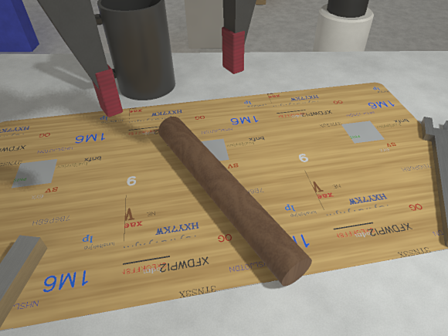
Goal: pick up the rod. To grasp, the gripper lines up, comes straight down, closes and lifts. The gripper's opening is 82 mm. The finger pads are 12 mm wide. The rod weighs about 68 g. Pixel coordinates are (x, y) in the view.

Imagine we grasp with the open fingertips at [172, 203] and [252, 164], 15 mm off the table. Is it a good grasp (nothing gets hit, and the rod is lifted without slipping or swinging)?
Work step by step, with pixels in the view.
Way in: clear.
The fingers overlap it by 12 mm from their tips.
Width at the pads: 26 mm
Once gripped, the pads press on it about 10° from head-on.
Weight: about 68 g
Center of mass: [221, 185], 5 mm horizontally from the middle of where it's gripped
The pads can hold that.
Answer: Yes.
